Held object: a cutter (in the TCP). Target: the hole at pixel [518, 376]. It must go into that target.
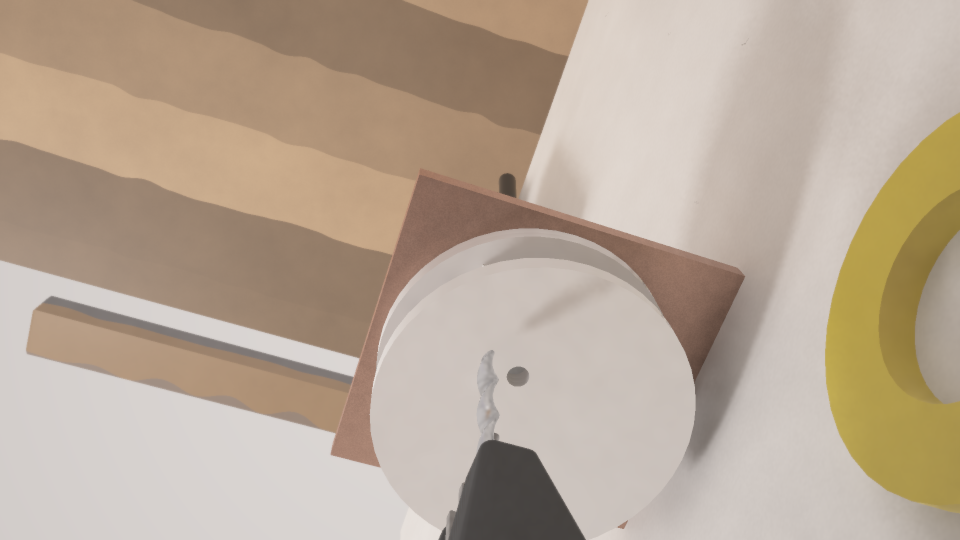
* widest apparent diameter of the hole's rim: 23 px
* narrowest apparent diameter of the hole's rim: 20 px
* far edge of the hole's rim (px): [519, 386]
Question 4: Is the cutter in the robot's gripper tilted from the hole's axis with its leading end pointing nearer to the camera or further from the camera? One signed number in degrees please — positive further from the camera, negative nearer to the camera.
-8.1
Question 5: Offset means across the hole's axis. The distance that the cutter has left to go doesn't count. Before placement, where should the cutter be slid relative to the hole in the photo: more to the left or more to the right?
It should be slid more to the right.
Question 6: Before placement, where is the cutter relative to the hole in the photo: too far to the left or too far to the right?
It's too far to the left.
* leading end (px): [487, 357]
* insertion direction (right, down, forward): [-0.05, -0.38, 0.92]
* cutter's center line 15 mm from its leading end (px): [488, 416]
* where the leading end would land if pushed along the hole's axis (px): [486, 347]
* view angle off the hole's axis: 28.9°
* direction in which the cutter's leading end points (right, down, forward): [0.00, -0.51, 0.86]
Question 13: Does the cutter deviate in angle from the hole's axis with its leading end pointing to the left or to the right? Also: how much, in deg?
right, 3.9°
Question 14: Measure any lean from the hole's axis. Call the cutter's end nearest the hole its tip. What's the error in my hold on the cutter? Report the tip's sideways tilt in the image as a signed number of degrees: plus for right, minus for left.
3.9°
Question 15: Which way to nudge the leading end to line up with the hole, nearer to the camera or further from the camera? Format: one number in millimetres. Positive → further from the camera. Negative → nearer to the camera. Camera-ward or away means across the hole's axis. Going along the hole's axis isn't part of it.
6.4
